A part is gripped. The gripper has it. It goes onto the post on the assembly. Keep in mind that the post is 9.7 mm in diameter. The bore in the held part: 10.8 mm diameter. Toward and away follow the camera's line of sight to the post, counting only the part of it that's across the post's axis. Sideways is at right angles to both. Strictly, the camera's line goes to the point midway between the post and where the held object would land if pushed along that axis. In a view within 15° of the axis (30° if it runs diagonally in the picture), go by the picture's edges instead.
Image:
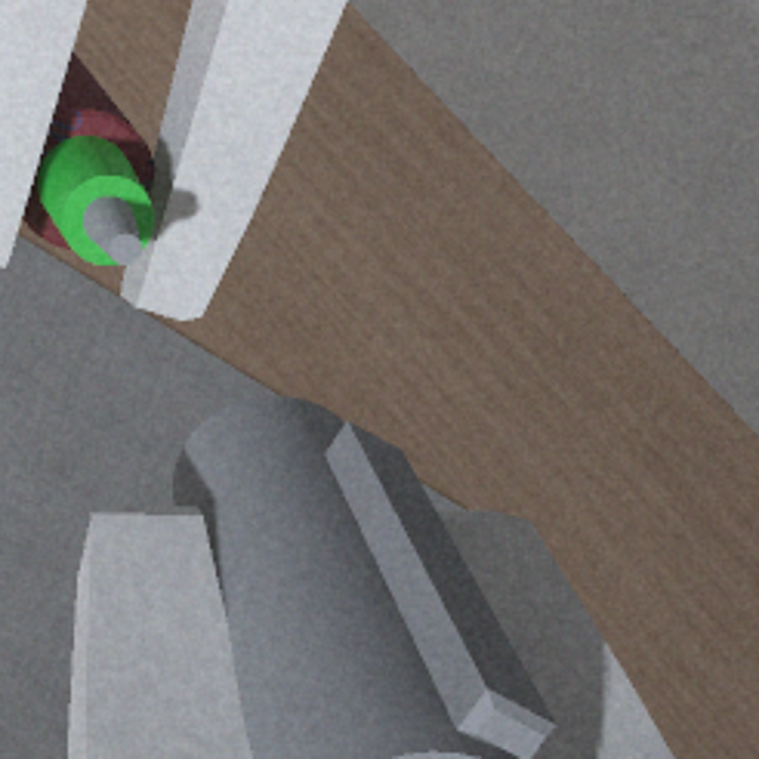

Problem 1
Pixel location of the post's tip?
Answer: (125, 249)
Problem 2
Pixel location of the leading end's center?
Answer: (270, 483)
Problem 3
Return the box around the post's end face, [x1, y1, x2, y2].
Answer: [109, 233, 142, 265]
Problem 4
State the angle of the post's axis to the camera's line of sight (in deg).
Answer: 22°
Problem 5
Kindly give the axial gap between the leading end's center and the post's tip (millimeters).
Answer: 41.7 mm
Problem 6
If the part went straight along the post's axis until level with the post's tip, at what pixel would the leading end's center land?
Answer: (136, 262)
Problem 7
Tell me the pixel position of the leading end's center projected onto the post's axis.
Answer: (256, 464)
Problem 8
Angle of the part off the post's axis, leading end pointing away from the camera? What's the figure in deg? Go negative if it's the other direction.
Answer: -5
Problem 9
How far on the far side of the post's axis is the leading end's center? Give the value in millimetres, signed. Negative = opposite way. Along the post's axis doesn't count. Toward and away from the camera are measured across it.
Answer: 1.5
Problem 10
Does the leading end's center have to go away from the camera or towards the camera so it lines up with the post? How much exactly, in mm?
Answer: Towards, 1.5 mm
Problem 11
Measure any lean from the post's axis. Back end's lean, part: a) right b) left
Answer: b
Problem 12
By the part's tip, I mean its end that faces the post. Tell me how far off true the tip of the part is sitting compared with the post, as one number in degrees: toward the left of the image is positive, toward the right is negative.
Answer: -6°
